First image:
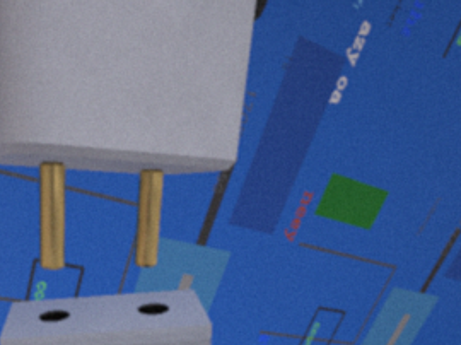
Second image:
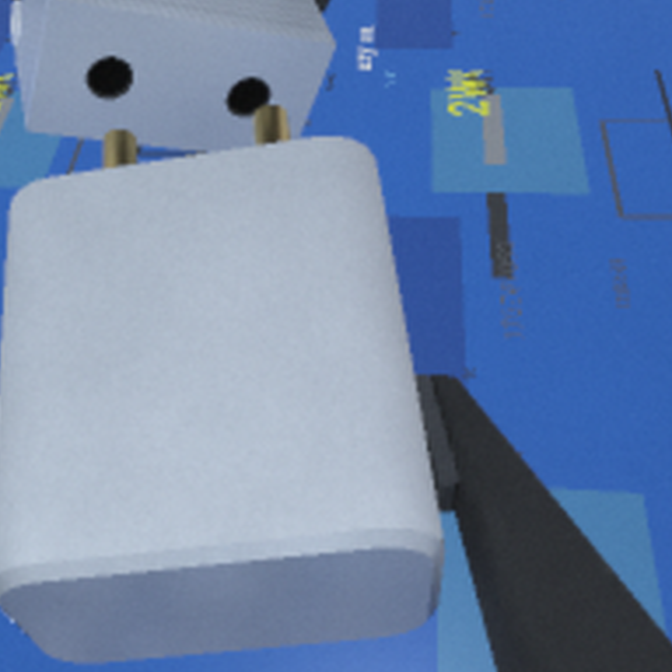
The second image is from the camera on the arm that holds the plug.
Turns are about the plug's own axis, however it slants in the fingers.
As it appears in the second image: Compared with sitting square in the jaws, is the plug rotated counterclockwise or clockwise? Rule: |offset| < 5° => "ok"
counterclockwise

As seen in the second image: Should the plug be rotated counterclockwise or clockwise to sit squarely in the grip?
clockwise

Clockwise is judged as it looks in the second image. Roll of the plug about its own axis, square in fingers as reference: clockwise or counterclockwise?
counterclockwise
